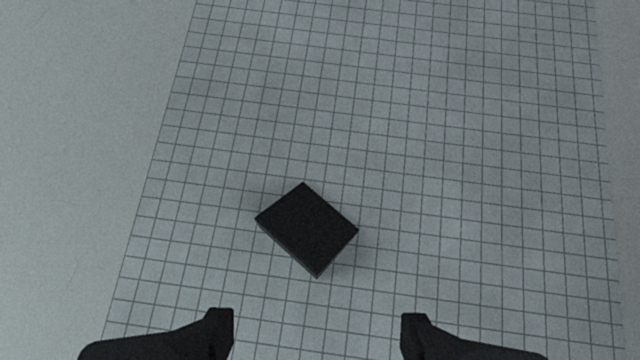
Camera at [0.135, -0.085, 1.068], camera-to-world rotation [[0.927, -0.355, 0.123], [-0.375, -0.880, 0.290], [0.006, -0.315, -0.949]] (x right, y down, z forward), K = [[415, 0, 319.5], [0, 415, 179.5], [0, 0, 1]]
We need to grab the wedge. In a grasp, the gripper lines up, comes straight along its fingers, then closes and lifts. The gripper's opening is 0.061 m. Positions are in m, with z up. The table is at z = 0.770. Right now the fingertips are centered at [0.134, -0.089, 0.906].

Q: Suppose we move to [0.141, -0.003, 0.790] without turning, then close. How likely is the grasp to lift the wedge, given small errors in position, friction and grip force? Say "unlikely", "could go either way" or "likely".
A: unlikely

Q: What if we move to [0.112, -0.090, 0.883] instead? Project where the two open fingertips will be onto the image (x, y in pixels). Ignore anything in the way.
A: [194, 348] and [342, 352]
